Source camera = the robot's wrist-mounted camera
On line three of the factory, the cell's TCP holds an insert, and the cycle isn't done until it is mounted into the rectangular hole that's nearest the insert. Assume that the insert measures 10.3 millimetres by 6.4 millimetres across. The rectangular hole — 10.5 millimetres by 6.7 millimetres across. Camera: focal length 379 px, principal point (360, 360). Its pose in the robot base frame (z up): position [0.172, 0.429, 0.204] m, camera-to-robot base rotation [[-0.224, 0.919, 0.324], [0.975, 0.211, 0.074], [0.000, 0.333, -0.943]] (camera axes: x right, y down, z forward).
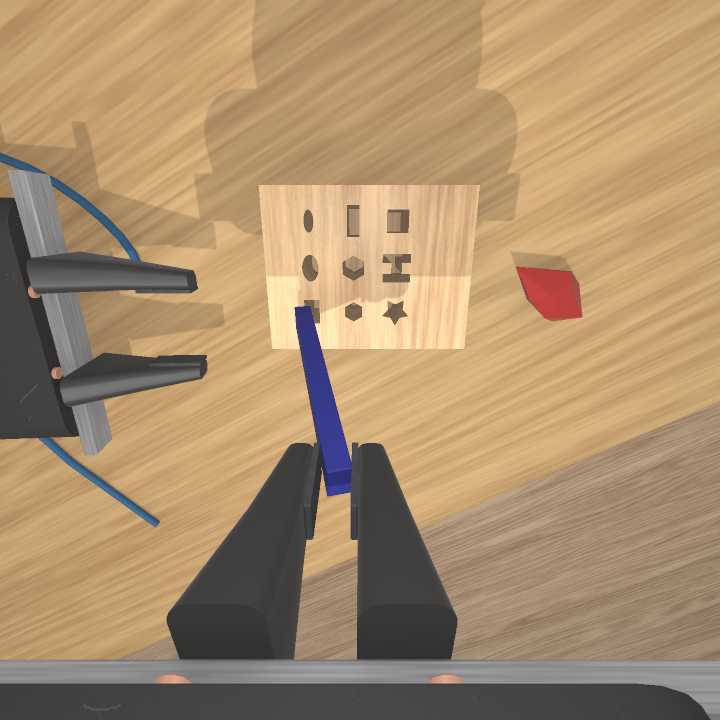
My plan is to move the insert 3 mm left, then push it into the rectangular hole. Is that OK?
Not yet. That move goes the wrong way. Swing the insert's rear end 13.1° left and 16.6° up in the image, pivoting on its tip. Move the insert 3 mm right. Then push it straight in.
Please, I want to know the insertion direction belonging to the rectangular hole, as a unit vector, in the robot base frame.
[0.00, 0.00, -1.00]
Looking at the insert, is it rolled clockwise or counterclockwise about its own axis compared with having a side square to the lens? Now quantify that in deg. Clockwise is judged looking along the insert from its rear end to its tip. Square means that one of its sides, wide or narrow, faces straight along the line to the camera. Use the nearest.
clockwise, 7.7°
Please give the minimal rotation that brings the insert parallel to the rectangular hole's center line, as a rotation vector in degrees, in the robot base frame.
[17, -13, 0]
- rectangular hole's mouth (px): (312, 311)
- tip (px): (302, 316)
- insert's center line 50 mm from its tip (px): (319, 393)
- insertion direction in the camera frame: [0.00, -0.33, 0.94]
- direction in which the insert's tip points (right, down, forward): [-0.23, -0.58, 0.78]
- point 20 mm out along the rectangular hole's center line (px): (306, 322)
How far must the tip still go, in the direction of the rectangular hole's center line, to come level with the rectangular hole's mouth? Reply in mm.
Unclear from nearly end-on: about 6 to 24 mm. A look from the side would help.
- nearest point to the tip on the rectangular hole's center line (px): (309, 316)
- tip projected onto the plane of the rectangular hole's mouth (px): (305, 312)
